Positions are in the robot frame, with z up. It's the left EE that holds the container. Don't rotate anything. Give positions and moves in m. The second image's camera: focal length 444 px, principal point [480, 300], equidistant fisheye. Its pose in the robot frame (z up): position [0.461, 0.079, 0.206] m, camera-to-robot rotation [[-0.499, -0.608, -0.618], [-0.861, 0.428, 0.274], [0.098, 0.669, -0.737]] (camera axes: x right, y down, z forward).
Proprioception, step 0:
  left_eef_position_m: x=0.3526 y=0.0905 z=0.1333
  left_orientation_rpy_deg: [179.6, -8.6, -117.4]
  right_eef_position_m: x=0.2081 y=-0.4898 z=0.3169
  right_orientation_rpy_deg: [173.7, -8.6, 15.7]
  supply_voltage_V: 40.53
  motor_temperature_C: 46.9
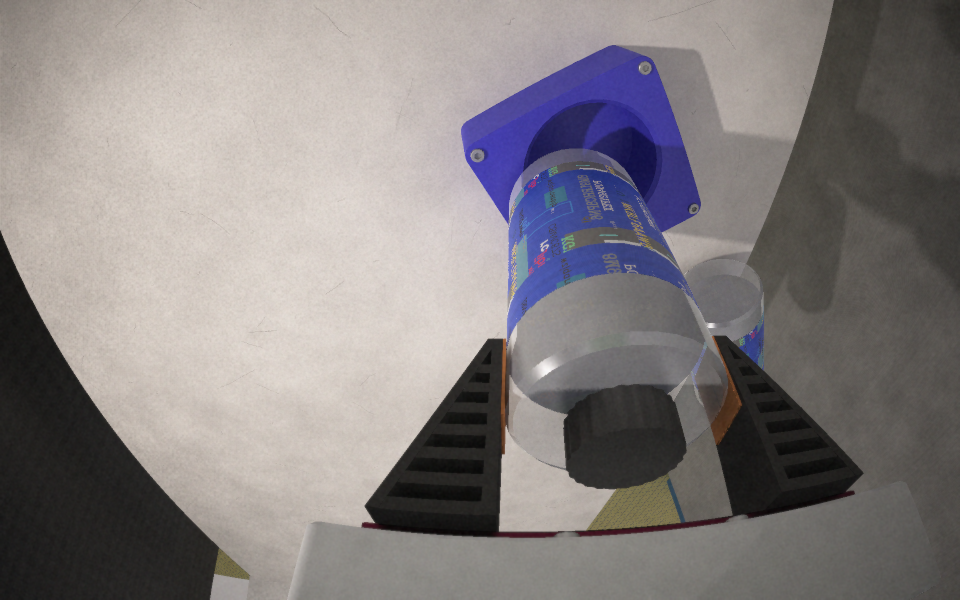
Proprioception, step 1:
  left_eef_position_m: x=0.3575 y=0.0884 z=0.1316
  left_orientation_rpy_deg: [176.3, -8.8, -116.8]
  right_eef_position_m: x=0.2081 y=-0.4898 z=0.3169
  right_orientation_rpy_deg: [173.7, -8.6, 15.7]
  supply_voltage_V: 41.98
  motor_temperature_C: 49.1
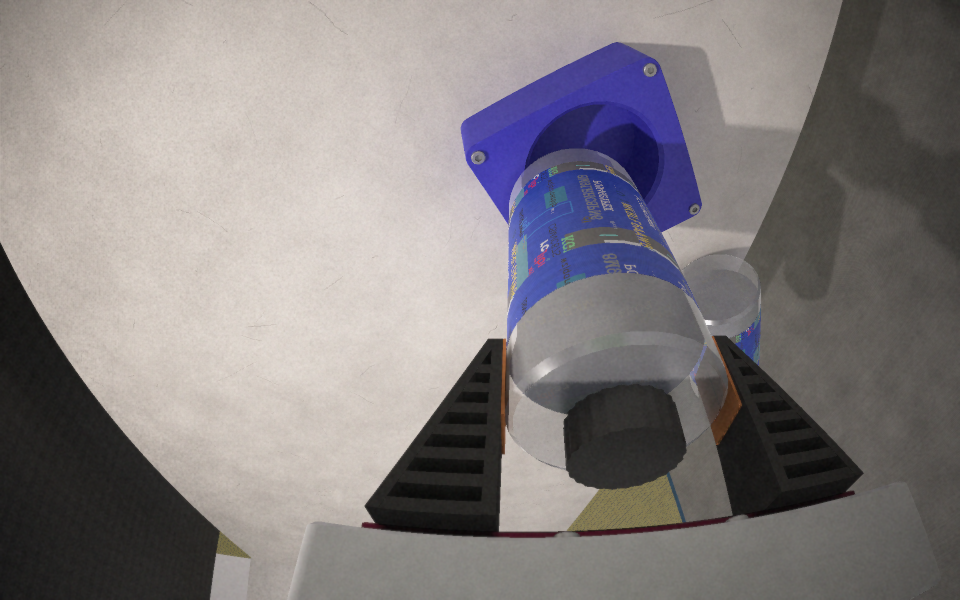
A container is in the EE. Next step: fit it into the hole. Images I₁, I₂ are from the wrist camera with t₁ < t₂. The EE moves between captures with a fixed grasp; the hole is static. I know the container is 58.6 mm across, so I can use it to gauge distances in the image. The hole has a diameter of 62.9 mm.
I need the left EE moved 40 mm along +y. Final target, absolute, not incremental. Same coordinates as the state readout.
x=0.3575 y=0.1284 z=0.1316
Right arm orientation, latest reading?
[173.7, -8.6, 15.7]
